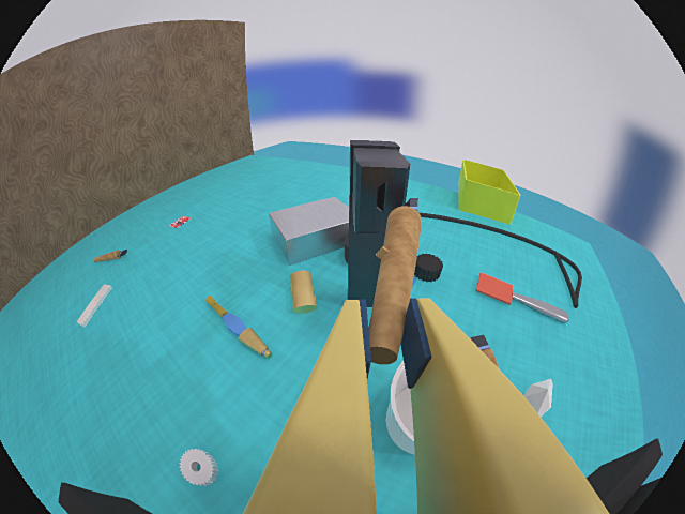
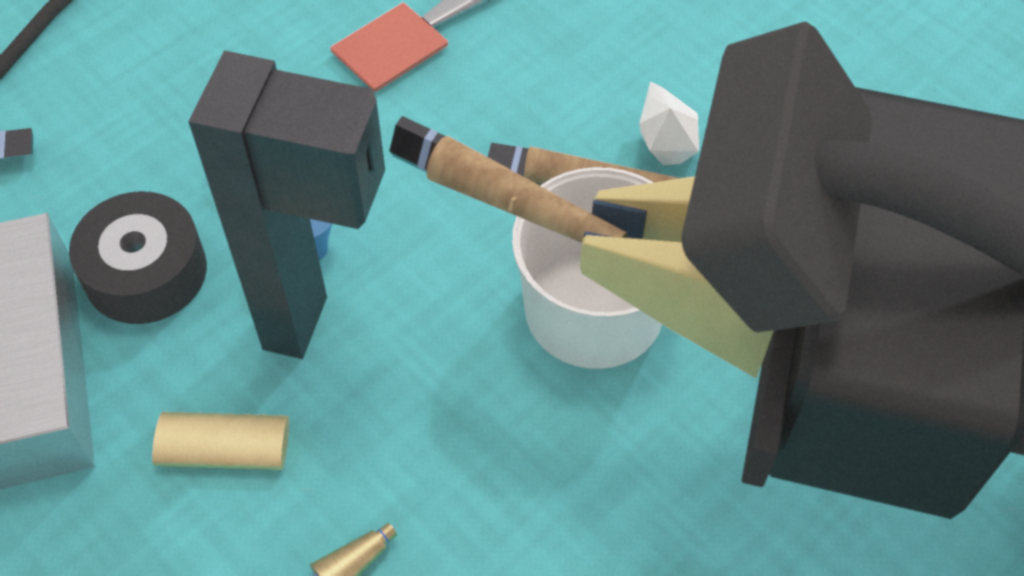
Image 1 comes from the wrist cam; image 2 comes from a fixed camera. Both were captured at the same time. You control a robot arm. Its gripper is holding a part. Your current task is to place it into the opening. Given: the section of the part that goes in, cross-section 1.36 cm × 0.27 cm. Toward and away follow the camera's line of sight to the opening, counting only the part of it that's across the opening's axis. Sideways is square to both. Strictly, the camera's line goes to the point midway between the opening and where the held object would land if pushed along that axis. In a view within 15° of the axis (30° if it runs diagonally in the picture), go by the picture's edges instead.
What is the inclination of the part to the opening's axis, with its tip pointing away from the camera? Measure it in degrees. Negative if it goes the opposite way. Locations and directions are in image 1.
8.1
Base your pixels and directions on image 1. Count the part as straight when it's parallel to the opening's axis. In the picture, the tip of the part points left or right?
right
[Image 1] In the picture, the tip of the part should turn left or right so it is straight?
left
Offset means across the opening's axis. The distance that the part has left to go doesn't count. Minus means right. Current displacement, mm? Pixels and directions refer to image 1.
-9.0 mm
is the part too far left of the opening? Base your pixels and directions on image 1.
no
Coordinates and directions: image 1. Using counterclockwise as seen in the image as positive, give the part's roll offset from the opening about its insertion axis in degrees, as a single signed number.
-31.5
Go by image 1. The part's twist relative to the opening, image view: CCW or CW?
CW
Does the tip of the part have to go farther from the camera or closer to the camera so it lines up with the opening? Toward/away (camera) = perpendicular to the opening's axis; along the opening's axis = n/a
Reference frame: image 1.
Closer
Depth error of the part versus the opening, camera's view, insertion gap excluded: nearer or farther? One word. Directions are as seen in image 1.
farther
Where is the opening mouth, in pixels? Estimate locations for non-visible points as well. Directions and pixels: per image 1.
[381, 197]
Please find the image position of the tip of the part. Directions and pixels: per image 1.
[406, 206]
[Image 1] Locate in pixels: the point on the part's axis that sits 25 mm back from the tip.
[402, 233]
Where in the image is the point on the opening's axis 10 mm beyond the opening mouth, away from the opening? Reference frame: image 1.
[384, 207]
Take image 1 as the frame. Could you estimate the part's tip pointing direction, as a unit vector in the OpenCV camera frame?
[0.28, -0.58, 0.77]
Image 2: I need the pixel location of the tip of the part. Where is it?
[394, 136]
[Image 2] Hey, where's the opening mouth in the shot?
[370, 159]
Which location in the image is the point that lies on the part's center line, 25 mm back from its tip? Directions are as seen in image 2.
[466, 171]
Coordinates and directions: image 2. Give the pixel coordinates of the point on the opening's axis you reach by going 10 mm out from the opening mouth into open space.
[403, 166]
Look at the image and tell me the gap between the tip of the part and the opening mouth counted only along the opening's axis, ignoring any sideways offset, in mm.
3.6
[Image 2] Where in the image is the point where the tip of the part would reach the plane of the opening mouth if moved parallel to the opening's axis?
[382, 134]
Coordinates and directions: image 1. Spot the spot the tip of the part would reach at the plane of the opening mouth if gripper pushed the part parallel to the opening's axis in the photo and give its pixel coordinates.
[404, 203]
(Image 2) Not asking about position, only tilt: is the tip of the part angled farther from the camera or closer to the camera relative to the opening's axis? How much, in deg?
10.1 deg farther
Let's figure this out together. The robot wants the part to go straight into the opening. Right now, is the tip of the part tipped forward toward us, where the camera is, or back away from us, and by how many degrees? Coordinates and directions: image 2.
Back away from us, 10.1 degrees.
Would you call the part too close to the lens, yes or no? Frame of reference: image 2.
No
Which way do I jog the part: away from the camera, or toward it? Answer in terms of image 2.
toward
